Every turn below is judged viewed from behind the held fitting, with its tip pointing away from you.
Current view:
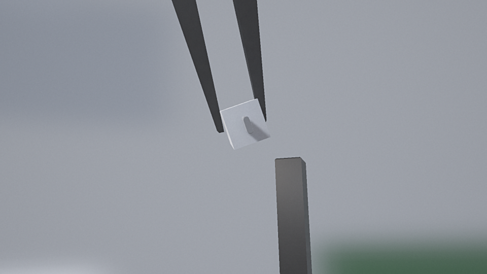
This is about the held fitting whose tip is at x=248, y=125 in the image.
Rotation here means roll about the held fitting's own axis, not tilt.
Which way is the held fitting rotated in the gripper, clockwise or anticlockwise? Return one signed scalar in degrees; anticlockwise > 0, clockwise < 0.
-7
